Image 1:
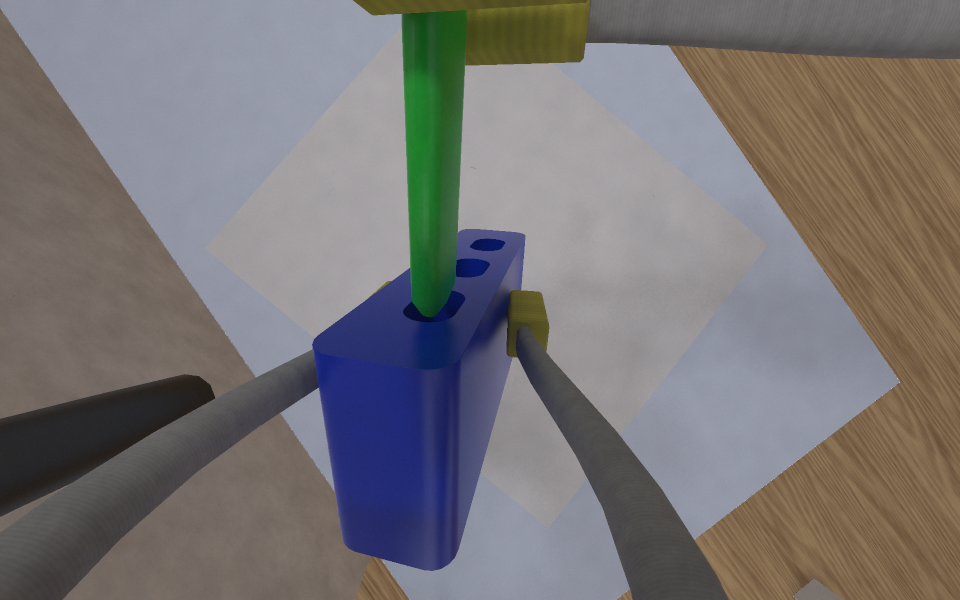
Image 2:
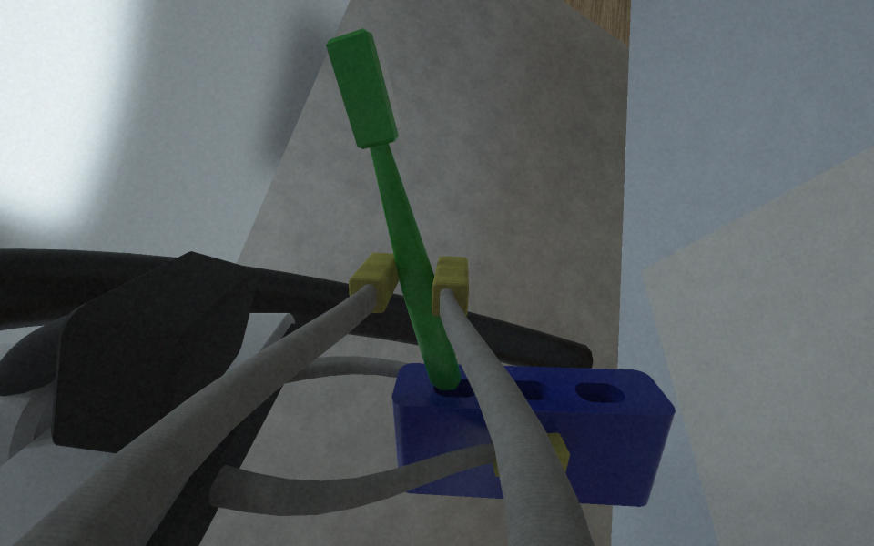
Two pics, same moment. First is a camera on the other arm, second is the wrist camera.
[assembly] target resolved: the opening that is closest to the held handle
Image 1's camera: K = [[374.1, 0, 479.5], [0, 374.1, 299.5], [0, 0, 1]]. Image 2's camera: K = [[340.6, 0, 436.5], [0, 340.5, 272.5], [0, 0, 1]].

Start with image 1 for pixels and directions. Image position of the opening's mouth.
(435, 304)
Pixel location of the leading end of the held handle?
(434, 306)
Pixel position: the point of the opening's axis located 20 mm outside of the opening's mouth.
(434, 206)
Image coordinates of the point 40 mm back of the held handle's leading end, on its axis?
(435, 74)
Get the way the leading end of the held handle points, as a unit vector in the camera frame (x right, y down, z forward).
[-0.08, 0.82, 0.57]
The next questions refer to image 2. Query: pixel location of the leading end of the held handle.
(447, 386)
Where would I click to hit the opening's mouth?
(455, 387)
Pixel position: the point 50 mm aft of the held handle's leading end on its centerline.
(415, 273)
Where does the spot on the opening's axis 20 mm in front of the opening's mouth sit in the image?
(455, 343)
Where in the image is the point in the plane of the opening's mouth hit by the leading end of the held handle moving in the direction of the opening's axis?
(447, 388)
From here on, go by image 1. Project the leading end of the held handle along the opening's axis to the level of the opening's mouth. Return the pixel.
(434, 310)
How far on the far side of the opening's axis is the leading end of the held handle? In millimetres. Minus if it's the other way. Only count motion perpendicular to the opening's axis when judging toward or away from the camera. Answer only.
-3.2
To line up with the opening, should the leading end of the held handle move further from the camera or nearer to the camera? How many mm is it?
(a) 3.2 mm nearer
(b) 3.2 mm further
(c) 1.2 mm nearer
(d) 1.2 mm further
b
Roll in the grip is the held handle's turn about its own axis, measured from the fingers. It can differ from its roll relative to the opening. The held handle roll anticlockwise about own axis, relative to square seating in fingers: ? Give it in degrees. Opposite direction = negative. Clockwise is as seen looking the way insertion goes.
-5.5
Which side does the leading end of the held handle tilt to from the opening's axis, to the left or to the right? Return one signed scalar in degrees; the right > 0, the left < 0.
-1.0
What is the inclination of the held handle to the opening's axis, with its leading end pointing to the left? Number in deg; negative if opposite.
1.0
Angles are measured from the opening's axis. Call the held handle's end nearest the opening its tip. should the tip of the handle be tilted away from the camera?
no
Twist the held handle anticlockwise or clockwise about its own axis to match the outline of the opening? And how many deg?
anticlockwise, 6.3°
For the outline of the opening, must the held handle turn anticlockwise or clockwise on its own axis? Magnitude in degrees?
anticlockwise, 6.3°
